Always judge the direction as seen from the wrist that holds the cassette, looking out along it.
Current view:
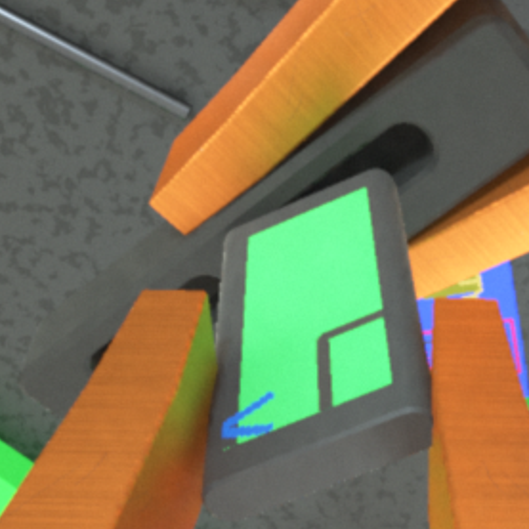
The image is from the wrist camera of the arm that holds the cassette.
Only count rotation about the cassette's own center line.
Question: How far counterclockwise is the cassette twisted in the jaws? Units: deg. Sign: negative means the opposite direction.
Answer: 24
